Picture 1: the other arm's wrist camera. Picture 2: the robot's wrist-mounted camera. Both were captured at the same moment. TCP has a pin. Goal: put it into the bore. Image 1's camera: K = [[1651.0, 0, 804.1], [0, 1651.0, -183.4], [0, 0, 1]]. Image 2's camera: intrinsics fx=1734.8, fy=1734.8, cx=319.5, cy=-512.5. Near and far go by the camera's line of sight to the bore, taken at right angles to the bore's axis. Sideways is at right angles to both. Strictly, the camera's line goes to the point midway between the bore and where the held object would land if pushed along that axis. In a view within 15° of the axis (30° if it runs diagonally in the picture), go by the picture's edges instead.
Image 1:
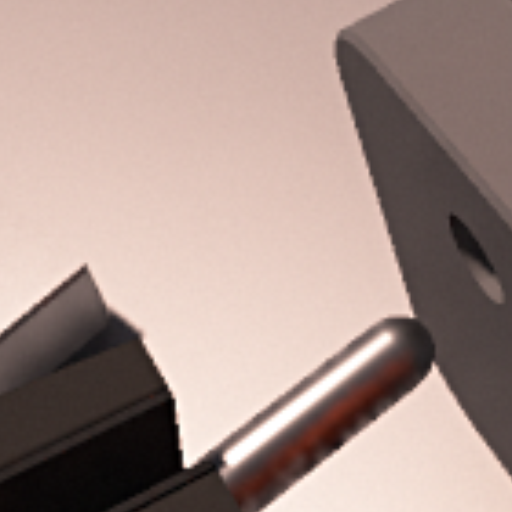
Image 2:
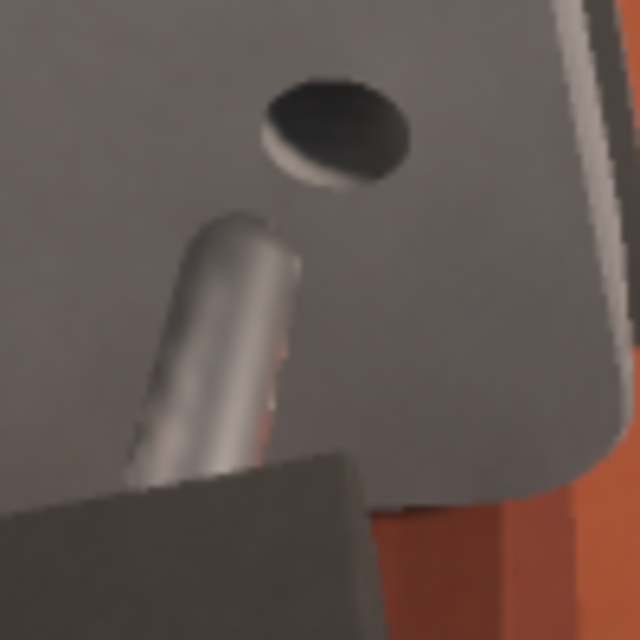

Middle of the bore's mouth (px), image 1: (475, 259)
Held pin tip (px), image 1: (427, 330)
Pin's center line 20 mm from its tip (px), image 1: (236, 479)
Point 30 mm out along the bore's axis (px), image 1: (167, 453)
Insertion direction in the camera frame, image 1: [0.77, -0.42, 0.48]
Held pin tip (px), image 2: (250, 225)
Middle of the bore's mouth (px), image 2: (335, 134)
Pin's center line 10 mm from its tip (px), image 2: (214, 381)
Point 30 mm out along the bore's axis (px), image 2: (289, 625)
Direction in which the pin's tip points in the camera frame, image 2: [0.16, -0.51, 0.85]
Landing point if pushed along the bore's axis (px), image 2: (261, 143)
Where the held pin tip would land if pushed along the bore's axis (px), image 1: (485, 292)
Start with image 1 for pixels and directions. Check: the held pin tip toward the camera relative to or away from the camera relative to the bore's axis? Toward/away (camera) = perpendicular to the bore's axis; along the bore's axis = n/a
Away
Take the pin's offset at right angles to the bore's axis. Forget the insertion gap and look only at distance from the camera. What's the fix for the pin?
Move it toward the camera.
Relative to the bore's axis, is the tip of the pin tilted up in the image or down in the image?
Up
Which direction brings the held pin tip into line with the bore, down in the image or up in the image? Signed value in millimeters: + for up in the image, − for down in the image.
+3
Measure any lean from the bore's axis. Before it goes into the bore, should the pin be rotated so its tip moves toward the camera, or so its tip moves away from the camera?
It should be rotated so its tip moves away from the camera.
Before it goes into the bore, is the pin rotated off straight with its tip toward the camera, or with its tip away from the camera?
It's rotated with its tip toward the camera.
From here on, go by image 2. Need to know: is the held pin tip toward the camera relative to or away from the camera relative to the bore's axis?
Away
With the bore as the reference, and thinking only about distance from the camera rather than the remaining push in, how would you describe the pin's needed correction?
Closer to the camera
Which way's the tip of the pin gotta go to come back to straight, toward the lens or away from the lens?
Away
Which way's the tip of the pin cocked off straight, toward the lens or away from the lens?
Toward
